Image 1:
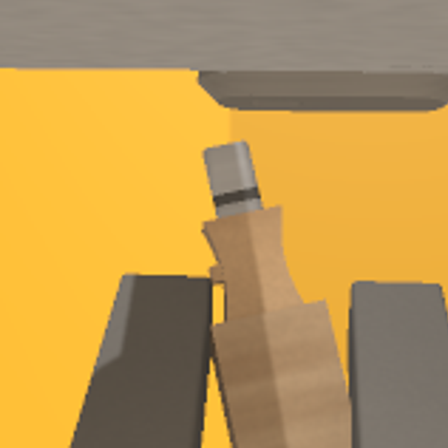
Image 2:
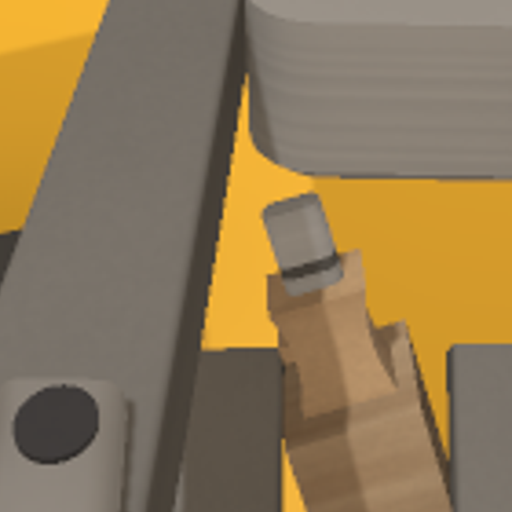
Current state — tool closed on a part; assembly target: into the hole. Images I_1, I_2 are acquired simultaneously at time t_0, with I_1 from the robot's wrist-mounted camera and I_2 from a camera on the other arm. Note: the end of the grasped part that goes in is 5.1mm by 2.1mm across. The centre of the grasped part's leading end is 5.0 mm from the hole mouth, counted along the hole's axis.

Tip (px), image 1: (224, 146)
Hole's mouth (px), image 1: (275, 103)
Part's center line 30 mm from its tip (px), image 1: (288, 423)
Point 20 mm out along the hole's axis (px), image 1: (271, 287)
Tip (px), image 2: (290, 204)
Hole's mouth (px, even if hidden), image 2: (354, 148)
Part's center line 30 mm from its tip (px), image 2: (378, 477)
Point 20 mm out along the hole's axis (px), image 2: (355, 335)
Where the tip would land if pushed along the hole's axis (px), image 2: (288, 155)
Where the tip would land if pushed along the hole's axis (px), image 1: (226, 101)
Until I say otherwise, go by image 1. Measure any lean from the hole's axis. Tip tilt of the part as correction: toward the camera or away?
As correction, the tip should be tilted 4.0° toward the camera.
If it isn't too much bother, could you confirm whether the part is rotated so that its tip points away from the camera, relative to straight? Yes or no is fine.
Yes
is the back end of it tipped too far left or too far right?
right
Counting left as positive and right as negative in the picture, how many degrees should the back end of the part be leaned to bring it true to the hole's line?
14.2°
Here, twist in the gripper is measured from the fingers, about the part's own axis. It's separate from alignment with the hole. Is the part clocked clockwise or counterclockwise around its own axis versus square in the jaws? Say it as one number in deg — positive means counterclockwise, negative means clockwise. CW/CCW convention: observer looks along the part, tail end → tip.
-5.0
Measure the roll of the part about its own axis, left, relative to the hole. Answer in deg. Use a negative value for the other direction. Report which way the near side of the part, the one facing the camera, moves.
-8.8
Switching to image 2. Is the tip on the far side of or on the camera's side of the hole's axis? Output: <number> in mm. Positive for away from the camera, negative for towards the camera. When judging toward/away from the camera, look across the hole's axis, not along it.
-1
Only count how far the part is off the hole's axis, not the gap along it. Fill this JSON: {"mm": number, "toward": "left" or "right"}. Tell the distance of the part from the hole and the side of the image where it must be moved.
{"mm": 5, "toward": "right"}
